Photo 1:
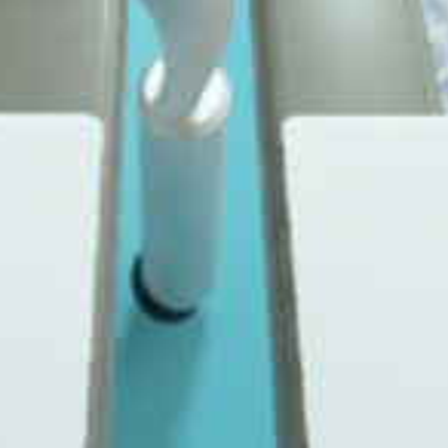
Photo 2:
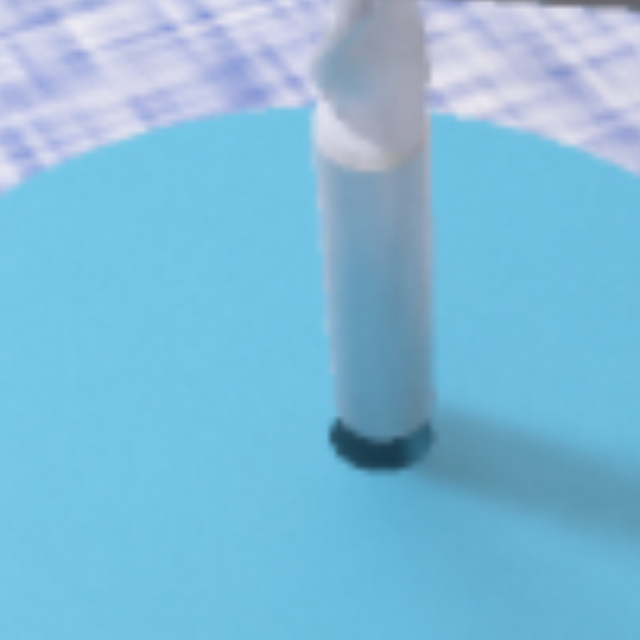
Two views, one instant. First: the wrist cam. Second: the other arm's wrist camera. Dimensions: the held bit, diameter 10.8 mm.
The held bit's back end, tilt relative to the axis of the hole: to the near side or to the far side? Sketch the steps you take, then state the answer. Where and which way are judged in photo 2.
Bottom at (384, 401)
50 mm back along its center line: (370, 103)
If it were straight, that would be at (389, 5)
The difference has a component of 82.9 px to the near side
At about 6.42 px/mm, that's 82.9 / 6.42 = 12.9 mm
Its back end leans asin(12.9 / 50) = 15° that way, so its bottom points to the far side
Answer: near side
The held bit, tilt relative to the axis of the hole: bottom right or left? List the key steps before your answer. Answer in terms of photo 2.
Bottom at (384, 401)
50 mm back along its center line: (370, 103)
If it were straight, that would be at (389, 5)
The difference has a component of 17.8 px left
At about 10.94 px/mm, that's 17.8 / 10.94 = 1.6 mm
Its back end leans asin(1.6 / 50) = 2° that way, so its bottom points right
Answer: right
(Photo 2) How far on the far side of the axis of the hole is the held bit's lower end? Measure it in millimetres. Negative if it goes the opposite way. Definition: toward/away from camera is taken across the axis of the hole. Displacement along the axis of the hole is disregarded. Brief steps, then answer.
Photo 2: bottom at (384, 401), hole at (381, 436)
Photo 1: bottom at (180, 270), hole at (167, 280)
Let g be the gap along the axis, d the offset away from photo 2's camera, and s the offset to the right in photo 2
s ≈ 0.3 mm
In photo 2 it looks 3.6 mm out along the axis: 0.73 g + 0.68 d = 3.6
In photo 1 it looks 0.7 mm across the axis (right is positive): 0.76 d + 0.65 s = 0.7
Solving: g = 4.3 mm, d = 0.7 mm
Answer: 0.7
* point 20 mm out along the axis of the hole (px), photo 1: (206, 219)
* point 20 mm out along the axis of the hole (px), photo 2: (383, 292)
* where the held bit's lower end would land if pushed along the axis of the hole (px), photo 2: (384, 431)
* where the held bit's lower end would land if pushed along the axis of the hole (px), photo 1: (172, 282)
